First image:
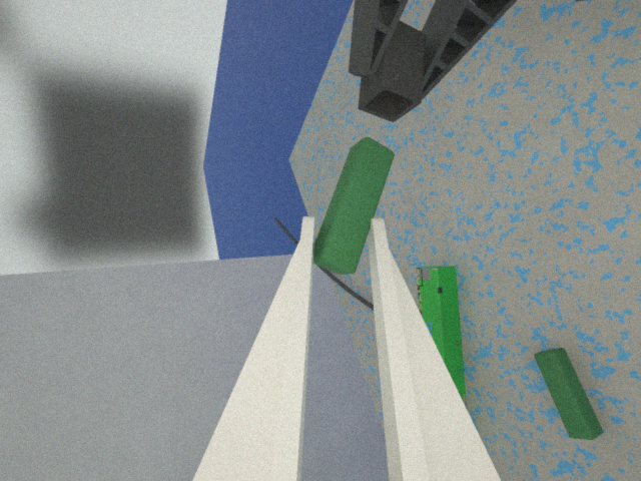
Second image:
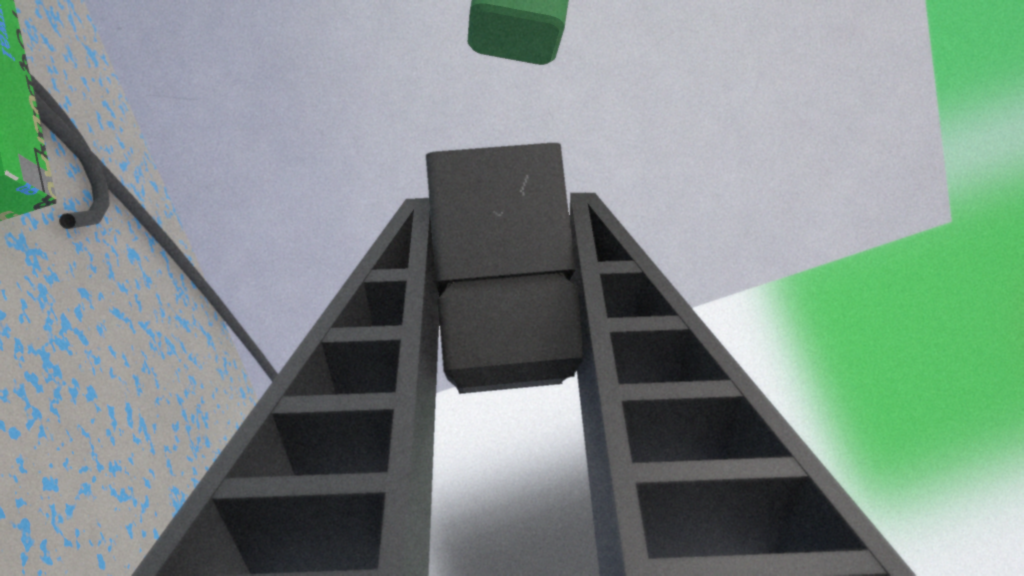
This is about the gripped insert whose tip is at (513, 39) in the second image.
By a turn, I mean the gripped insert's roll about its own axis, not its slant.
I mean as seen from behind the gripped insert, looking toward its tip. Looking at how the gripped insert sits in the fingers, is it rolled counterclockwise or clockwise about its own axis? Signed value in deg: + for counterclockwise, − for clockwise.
-24
